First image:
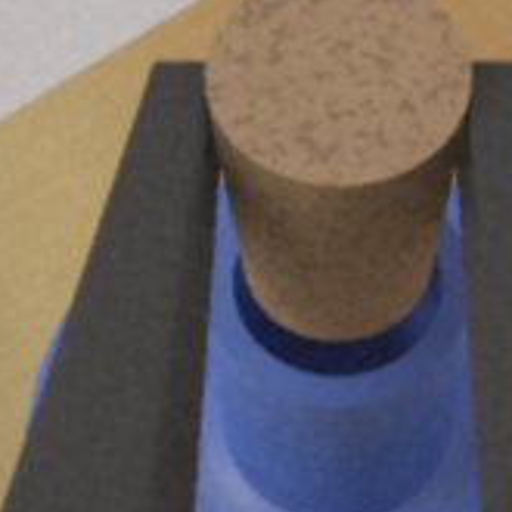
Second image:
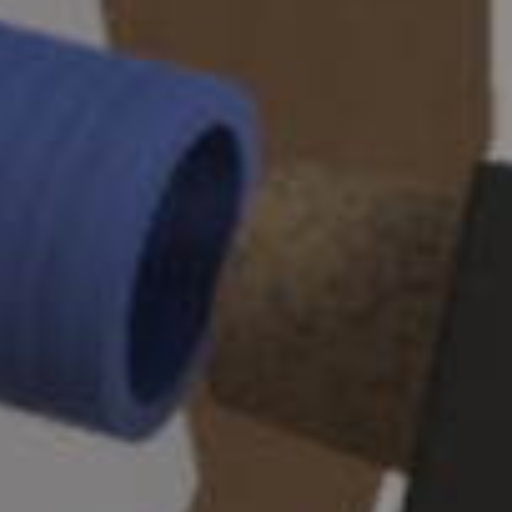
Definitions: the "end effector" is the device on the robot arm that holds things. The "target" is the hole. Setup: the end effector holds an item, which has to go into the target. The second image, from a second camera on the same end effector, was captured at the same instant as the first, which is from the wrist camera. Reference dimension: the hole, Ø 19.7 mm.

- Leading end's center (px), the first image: [337, 253]
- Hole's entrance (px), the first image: [337, 279]
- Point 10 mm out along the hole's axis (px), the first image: [337, 226]
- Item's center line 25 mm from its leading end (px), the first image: [338, 99]
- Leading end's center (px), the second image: [256, 284]
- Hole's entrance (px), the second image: [187, 263]
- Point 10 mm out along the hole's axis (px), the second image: [326, 302]
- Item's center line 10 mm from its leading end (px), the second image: [397, 323]
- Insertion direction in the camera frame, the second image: [-0.96, -0.26, 0.14]
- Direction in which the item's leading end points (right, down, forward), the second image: [-0.96, -0.26, 0.14]
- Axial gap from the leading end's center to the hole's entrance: 5.0 mm
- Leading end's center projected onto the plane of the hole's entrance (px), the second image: [186, 264]
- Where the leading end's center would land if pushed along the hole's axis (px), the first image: [337, 279]
